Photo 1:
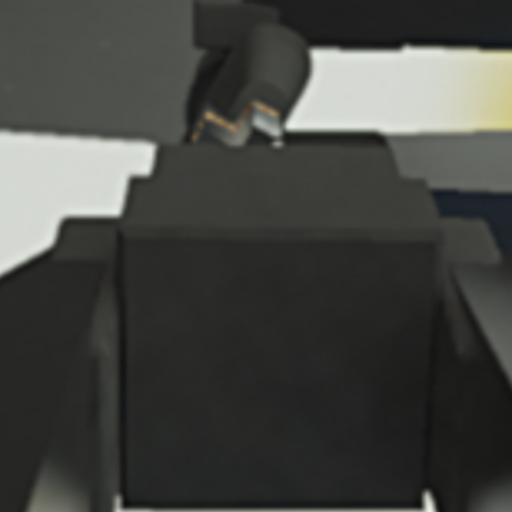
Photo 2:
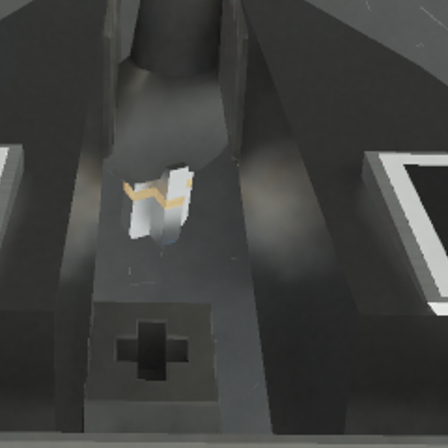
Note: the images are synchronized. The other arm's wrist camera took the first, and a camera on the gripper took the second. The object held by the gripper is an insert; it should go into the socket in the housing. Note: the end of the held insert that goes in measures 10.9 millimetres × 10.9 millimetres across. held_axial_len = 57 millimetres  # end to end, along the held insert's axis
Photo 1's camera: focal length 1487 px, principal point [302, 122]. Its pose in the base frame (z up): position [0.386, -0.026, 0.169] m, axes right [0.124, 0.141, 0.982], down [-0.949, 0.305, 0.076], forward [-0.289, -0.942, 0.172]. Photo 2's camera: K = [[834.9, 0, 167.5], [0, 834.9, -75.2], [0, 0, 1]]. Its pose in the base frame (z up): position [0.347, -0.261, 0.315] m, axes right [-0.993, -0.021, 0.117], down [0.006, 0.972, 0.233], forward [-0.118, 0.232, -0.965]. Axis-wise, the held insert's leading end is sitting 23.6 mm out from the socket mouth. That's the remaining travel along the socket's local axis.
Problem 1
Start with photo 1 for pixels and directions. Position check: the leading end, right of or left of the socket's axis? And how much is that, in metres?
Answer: left, 0.0024 m
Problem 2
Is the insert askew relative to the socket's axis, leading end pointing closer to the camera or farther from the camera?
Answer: closer
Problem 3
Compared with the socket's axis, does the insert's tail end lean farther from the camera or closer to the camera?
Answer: farther
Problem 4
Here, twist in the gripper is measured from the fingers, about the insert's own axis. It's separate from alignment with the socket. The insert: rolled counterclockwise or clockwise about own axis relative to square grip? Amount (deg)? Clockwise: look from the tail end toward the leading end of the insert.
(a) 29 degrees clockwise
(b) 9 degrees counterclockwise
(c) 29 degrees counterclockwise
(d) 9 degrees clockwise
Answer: c
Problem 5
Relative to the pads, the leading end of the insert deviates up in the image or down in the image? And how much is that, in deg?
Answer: up, 5 degrees
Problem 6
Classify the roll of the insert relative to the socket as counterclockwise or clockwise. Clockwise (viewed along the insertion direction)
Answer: counterclockwise
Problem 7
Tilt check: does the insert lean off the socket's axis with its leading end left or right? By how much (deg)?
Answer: right, 2 degrees
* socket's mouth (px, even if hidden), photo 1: [271, 253]
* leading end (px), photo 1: [244, 167]
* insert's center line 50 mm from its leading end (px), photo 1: [229, 80]
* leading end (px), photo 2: [152, 226]
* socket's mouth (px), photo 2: [152, 348]
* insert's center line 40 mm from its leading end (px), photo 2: [181, 6]
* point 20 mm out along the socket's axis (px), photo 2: [155, 254]
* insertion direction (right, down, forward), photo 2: [-0.03, 0.94, 0.33]
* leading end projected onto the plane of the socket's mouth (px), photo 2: [149, 337]
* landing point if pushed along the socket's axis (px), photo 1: [245, 248]
